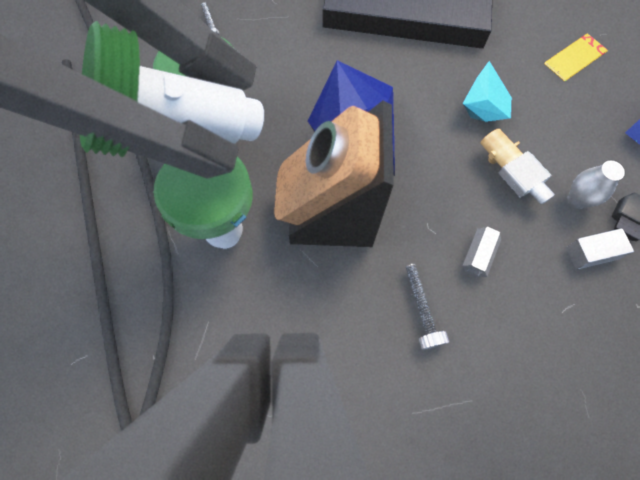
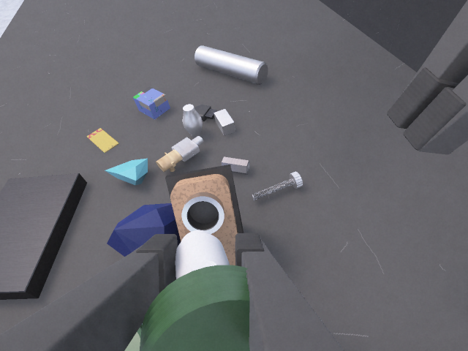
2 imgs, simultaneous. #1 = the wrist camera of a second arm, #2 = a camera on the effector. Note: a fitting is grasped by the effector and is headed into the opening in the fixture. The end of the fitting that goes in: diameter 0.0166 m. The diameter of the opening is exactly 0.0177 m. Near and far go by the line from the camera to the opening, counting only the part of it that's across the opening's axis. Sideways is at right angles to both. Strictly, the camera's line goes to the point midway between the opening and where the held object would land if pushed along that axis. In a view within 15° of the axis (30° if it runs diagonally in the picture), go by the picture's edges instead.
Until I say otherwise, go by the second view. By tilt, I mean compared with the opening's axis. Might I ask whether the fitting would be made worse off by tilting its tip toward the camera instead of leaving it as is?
No

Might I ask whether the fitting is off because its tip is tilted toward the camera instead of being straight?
No

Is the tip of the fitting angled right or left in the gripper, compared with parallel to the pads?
left

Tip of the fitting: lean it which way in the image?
Right

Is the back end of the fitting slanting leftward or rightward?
It slants rightward.

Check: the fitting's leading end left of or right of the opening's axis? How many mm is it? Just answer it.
0 mm

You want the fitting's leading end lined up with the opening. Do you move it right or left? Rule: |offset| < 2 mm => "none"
none
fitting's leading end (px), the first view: (255, 121)
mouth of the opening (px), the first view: (320, 147)
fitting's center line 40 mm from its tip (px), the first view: (154, 101)
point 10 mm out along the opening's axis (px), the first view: (301, 139)
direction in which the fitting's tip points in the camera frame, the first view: [0.84, 0.04, 0.55]
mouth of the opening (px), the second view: (203, 216)
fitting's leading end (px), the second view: (197, 245)
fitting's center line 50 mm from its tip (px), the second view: (215, 327)
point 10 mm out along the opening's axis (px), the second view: (201, 223)
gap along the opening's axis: 32 mm
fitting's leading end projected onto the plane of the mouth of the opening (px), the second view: (202, 216)
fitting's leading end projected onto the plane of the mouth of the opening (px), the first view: (320, 147)

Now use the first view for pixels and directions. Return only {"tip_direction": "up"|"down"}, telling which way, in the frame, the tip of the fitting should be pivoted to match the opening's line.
{"tip_direction": "down"}

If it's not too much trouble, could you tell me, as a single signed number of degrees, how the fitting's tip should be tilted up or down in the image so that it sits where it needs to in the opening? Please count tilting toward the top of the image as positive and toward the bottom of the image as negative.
-9.9°
